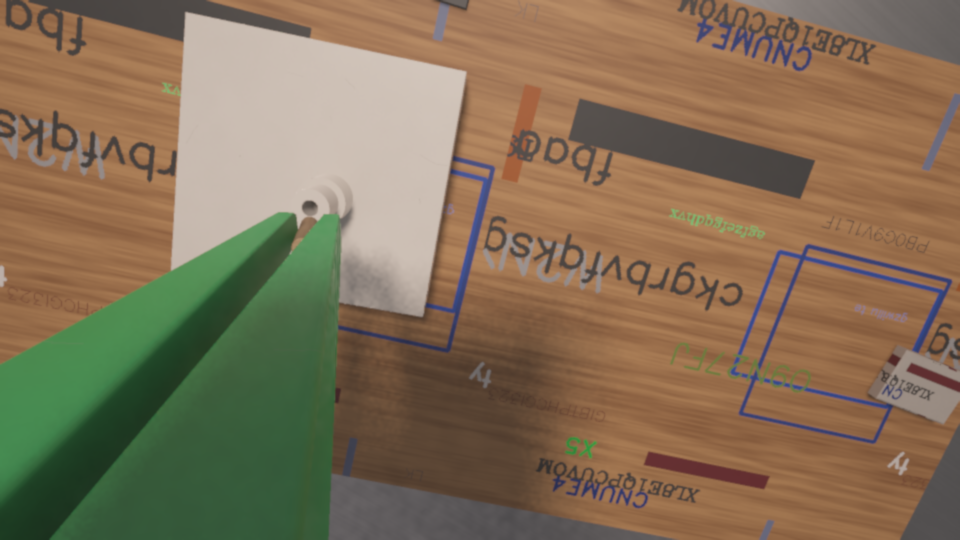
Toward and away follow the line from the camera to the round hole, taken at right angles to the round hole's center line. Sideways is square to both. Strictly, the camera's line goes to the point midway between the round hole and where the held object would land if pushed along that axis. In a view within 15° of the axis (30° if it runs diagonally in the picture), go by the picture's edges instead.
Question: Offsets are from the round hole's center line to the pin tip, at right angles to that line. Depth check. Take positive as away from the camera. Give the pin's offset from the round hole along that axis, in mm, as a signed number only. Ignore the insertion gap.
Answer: -5
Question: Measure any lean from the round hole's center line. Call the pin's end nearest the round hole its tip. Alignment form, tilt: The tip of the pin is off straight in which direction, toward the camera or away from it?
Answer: The tip is off straight by 12° away from the camera.
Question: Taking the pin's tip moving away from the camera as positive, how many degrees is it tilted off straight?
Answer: 12°
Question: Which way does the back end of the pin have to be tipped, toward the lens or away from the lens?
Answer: Away from the lens
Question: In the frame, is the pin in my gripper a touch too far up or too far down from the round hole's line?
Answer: down
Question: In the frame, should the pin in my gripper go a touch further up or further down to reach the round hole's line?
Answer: up
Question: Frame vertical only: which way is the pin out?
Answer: Toward the bottom
